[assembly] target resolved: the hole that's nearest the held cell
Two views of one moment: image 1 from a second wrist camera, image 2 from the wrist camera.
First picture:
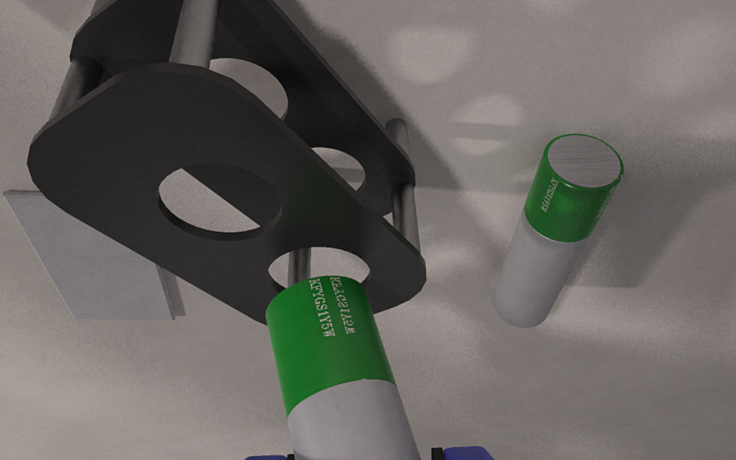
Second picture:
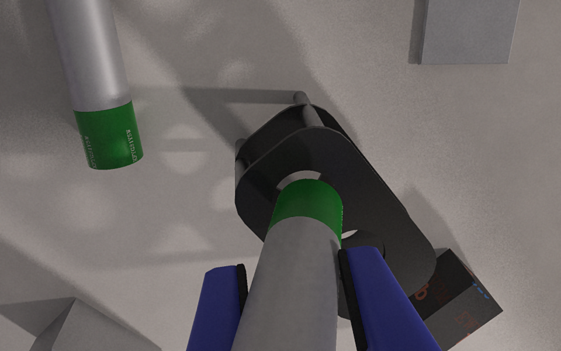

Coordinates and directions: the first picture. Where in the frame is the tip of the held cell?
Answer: [316, 304]
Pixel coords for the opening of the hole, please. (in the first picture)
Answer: [319, 276]
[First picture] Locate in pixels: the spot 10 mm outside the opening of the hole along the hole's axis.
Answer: [318, 325]
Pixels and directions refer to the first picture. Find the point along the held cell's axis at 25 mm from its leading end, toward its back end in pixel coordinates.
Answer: [352, 438]
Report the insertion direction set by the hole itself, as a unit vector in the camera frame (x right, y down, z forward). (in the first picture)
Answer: [-0.04, -0.80, 0.60]
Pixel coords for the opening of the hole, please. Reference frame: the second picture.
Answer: [304, 200]
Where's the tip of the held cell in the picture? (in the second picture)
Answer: [309, 207]
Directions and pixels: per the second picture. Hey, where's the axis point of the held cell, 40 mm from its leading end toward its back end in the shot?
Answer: [291, 308]
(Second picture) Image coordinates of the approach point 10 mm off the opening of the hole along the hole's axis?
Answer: [310, 217]
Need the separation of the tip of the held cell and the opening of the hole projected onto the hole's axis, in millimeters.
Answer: 5 mm
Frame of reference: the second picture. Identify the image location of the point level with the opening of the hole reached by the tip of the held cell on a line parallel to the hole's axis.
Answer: [306, 198]
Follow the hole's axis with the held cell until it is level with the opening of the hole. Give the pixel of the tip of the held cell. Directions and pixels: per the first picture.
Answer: [316, 278]
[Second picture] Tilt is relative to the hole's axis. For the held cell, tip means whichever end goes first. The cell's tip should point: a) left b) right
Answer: a
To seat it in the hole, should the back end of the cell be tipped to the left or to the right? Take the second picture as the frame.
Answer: right
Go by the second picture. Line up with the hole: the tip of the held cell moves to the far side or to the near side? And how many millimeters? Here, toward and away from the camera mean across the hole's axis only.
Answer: 0 mm
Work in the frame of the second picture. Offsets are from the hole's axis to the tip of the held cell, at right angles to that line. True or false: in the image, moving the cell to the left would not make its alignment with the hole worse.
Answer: True
